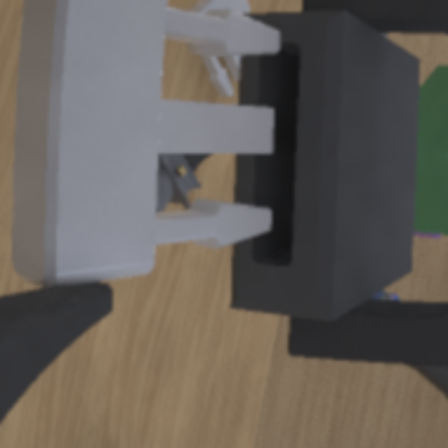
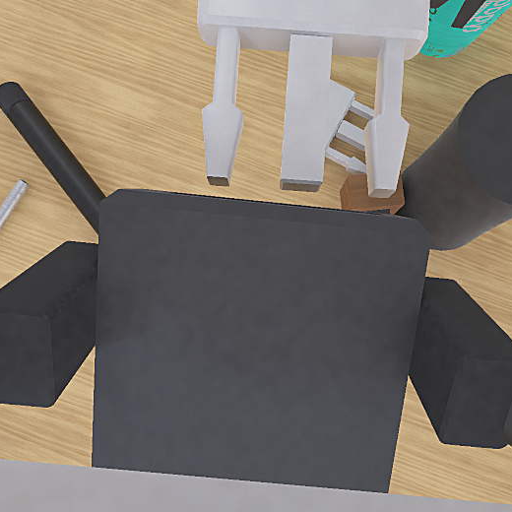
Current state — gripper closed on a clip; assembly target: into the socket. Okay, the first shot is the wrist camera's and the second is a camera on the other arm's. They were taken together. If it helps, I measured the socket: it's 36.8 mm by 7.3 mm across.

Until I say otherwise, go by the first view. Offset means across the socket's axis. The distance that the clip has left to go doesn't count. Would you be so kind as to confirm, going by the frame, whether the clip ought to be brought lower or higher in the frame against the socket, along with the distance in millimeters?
Lower, 3.7 mm
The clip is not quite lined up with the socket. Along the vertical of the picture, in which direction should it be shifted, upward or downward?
Downward
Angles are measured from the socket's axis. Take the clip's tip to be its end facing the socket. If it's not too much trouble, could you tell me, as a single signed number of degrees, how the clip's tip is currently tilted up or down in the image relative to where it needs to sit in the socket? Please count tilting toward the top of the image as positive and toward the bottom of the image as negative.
+2°
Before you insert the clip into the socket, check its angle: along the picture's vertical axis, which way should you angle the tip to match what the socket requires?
Down
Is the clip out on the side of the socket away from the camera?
Yes
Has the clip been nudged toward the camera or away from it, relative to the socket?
Away from it
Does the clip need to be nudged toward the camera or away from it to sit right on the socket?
Toward it
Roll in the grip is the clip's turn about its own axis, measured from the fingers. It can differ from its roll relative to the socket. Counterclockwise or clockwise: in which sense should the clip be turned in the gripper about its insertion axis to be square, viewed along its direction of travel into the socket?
Counterclockwise
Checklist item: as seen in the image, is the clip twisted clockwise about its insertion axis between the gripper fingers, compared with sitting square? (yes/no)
Yes
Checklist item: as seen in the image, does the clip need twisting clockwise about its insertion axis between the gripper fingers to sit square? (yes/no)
No
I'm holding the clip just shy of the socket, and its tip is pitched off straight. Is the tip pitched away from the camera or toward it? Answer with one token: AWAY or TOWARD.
TOWARD
